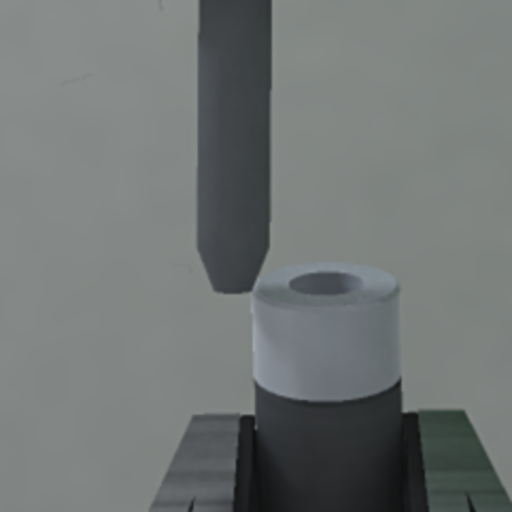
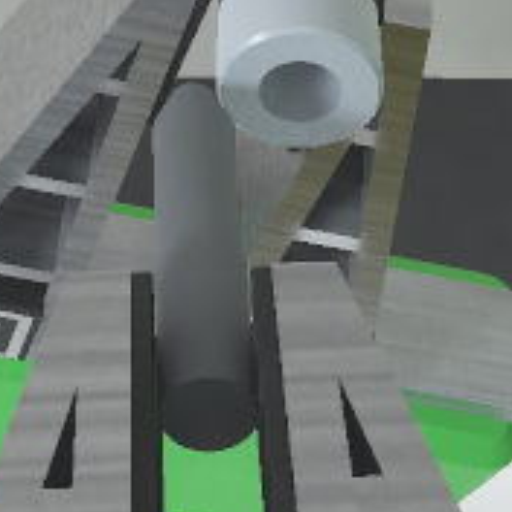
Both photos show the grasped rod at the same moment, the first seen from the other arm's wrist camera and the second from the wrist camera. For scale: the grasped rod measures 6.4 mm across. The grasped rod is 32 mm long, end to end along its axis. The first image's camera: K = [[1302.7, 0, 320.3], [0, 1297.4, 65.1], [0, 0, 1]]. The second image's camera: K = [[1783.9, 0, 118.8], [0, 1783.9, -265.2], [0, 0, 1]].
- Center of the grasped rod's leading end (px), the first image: x=232, y=290
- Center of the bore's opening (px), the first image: x=326, y=283
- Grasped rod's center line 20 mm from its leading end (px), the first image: x=234, y=60
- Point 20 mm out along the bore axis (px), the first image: x=321, y=61
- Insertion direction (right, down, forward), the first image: [0.02, 0.99, 0.15]
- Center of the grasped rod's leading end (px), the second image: x=192, y=100
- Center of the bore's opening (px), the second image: x=299, y=92
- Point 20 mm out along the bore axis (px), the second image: x=305, y=297
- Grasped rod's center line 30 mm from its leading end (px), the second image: x=207, y=386
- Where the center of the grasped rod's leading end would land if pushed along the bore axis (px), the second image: x=192, y=96
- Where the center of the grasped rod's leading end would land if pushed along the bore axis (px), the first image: x=233, y=295
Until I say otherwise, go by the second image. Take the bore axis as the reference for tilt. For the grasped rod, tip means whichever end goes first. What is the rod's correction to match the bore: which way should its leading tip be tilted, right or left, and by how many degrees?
Right, 4 degrees
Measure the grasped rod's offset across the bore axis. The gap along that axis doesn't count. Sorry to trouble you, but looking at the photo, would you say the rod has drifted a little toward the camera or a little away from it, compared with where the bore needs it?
away
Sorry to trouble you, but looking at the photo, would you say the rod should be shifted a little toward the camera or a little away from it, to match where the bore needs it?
toward
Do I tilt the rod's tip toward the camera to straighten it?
Yes.
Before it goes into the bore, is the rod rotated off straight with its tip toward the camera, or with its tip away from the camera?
It's rotated with its tip away from the camera.
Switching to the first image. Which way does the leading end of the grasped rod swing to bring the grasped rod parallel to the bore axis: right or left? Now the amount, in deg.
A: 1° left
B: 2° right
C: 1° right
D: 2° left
B
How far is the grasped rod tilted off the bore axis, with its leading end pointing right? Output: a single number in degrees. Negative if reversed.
-2
